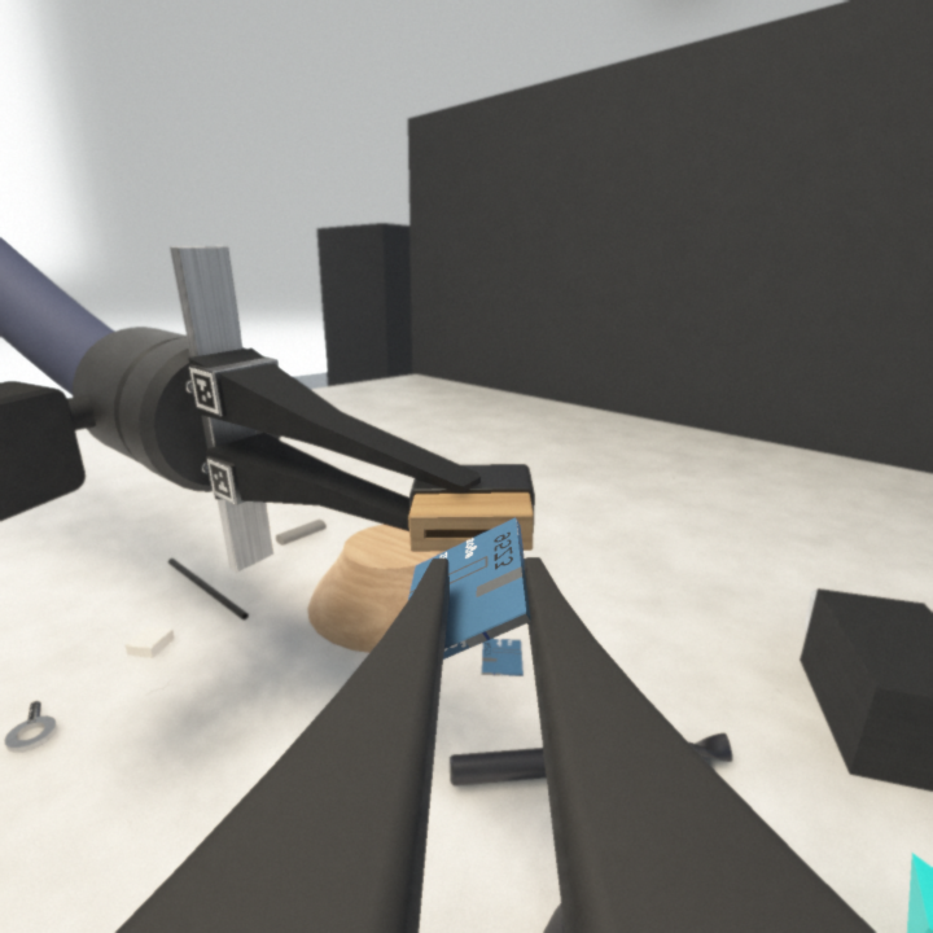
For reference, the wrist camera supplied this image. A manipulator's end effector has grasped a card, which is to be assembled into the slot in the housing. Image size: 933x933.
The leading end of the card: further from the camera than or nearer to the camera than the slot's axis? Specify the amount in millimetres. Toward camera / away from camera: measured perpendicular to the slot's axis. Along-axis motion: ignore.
nearer, 12 mm
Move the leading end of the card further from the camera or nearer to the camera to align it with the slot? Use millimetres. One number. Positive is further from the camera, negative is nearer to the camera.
12
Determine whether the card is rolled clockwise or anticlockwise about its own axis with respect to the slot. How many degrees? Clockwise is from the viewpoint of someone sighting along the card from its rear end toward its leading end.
anticlockwise, 28°
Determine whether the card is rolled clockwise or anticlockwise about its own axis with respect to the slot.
anticlockwise
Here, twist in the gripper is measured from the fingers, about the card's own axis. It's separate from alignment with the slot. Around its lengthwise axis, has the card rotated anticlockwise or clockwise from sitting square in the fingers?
anticlockwise
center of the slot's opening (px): (471, 534)
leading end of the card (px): (467, 545)
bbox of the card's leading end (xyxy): [415, 517, 520, 572]
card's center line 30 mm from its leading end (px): (461, 638)
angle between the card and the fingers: 0°
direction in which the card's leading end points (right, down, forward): [0.02, -0.37, 0.93]
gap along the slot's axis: 27 mm
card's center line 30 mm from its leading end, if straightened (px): (462, 639)
